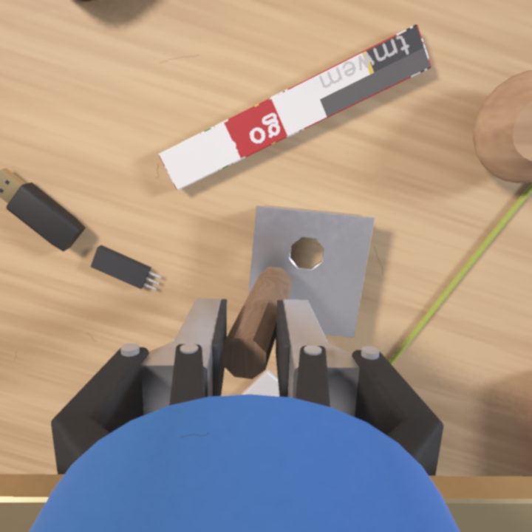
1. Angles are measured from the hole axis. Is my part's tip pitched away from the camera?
No.

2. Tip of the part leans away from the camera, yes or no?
No

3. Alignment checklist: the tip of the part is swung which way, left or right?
right

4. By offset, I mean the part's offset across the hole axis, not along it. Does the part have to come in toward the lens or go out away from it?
in

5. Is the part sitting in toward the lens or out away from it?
out

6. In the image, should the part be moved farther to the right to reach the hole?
Yes

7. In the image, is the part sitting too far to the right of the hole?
No

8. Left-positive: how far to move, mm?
-15 mm
